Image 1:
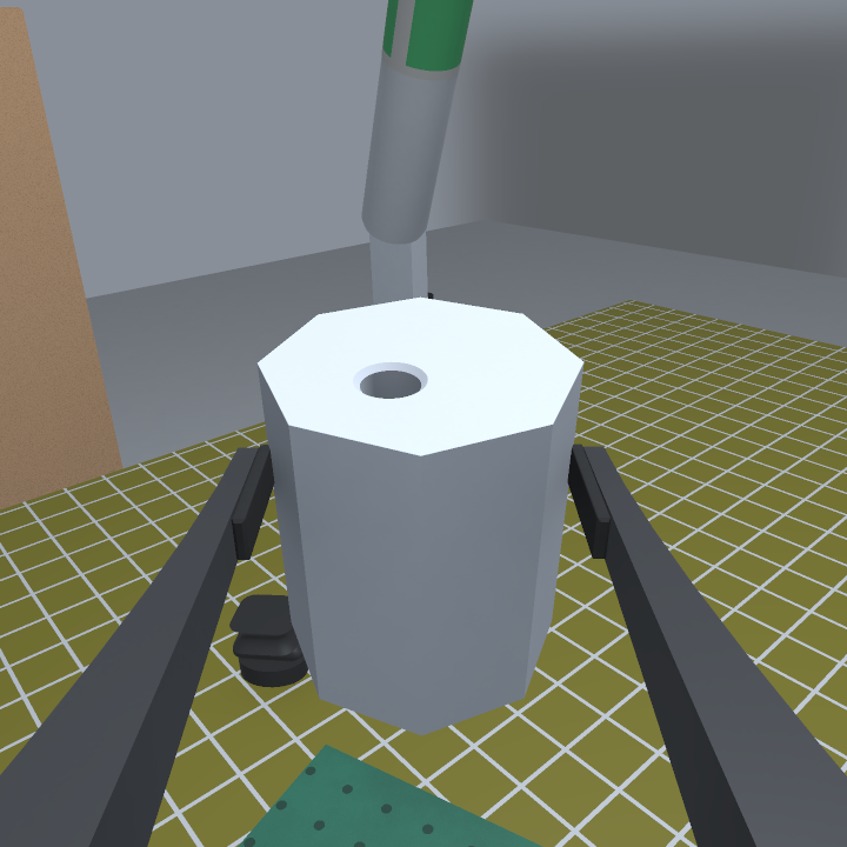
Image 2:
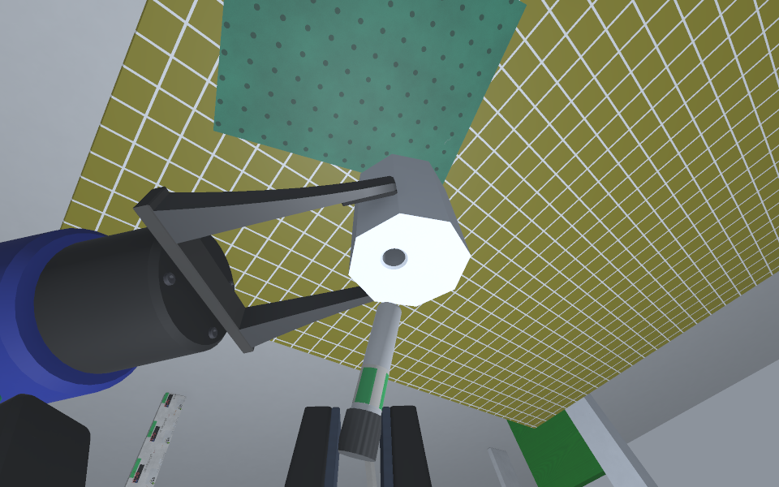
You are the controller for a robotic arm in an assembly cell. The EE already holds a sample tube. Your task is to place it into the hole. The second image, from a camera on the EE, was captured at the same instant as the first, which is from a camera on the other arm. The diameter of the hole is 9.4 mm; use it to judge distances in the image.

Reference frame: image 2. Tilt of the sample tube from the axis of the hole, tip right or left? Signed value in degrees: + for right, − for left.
+14.8

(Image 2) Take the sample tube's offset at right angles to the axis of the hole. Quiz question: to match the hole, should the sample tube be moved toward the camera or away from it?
Toward it

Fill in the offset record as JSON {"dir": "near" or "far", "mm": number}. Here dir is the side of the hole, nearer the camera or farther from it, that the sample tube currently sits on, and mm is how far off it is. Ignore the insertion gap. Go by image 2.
{"dir": "far", "mm": 1.4}

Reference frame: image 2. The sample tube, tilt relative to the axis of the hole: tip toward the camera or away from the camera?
toward

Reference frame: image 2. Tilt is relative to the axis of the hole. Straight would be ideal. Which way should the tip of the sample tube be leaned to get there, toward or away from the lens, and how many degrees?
Away from the lens, 11.8°

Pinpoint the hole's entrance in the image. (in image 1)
(390, 379)

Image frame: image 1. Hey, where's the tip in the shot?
(393, 226)

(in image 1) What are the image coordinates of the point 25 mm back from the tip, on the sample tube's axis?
(425, 29)

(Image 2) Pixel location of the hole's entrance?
(394, 259)

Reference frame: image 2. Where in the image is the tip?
(389, 308)

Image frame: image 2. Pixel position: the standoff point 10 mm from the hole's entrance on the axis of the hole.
(395, 275)

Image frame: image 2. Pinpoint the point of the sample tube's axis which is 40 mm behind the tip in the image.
(359, 437)

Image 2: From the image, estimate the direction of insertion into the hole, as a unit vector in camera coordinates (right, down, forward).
[-0.04, -0.60, 0.80]

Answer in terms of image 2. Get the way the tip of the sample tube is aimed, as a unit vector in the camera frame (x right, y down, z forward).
[0.20, -0.74, 0.64]

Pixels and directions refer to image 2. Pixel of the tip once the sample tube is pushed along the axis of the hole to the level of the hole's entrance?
(387, 262)

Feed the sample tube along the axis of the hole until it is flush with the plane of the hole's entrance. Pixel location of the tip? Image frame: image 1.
(397, 389)

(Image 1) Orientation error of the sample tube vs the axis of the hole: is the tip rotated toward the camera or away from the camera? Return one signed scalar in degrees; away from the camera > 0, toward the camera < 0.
+16.6

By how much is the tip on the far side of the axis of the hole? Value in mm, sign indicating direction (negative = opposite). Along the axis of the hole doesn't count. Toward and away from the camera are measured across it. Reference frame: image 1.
-3.0

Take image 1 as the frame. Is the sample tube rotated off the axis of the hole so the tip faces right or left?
left

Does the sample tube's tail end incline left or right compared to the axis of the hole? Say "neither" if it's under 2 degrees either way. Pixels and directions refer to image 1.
right
